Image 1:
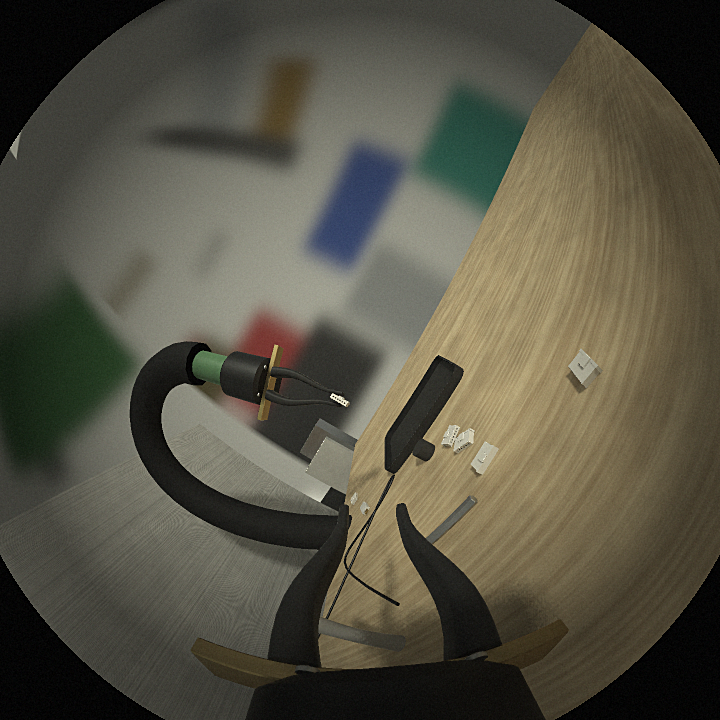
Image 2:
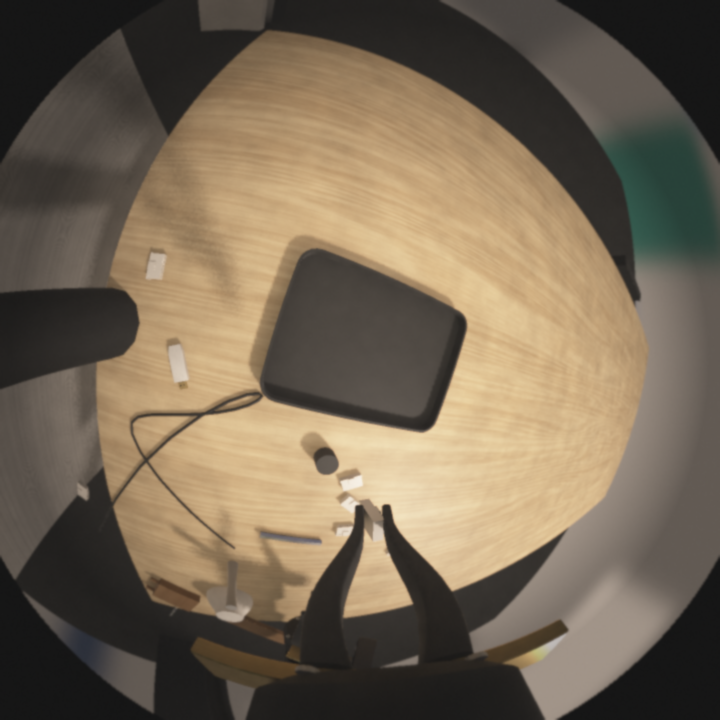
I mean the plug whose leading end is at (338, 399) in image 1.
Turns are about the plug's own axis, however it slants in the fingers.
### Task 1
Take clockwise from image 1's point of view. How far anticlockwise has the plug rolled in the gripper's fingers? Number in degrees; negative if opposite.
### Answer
-18
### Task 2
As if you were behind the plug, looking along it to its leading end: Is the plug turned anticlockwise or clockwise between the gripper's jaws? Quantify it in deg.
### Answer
18 deg anticlockwise
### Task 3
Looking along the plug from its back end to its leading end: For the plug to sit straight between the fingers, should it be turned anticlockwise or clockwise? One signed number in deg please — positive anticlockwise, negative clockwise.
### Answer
-18
